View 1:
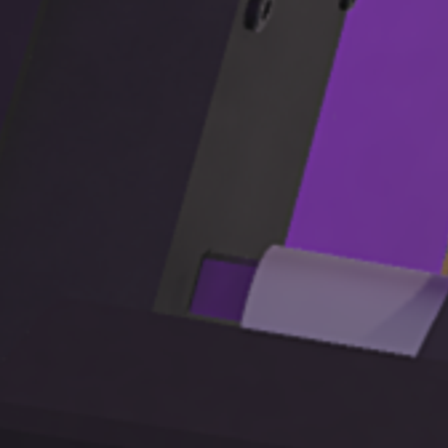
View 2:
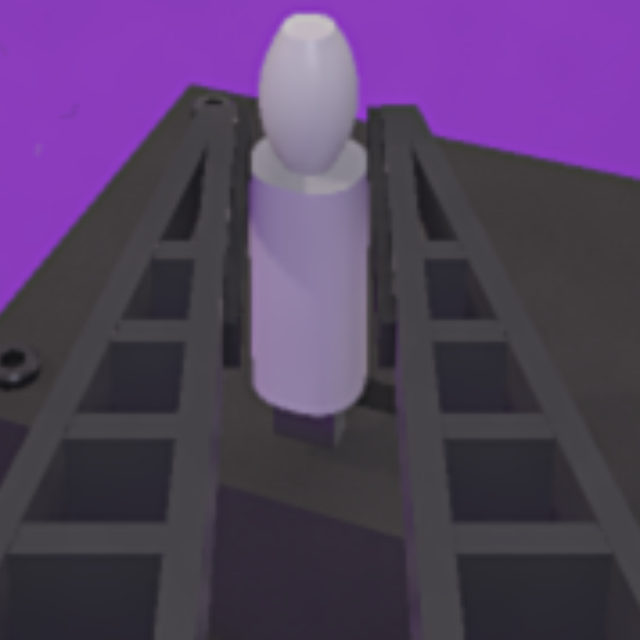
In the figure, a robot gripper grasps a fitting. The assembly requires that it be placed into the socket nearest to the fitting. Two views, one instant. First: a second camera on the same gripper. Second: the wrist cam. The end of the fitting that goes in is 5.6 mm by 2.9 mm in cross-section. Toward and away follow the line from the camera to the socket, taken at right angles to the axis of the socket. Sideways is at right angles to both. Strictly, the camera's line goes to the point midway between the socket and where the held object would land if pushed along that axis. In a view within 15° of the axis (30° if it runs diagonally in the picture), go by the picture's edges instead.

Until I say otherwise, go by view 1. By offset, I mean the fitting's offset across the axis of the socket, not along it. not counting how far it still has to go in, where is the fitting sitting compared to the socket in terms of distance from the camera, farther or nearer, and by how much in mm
nearer, 9 mm
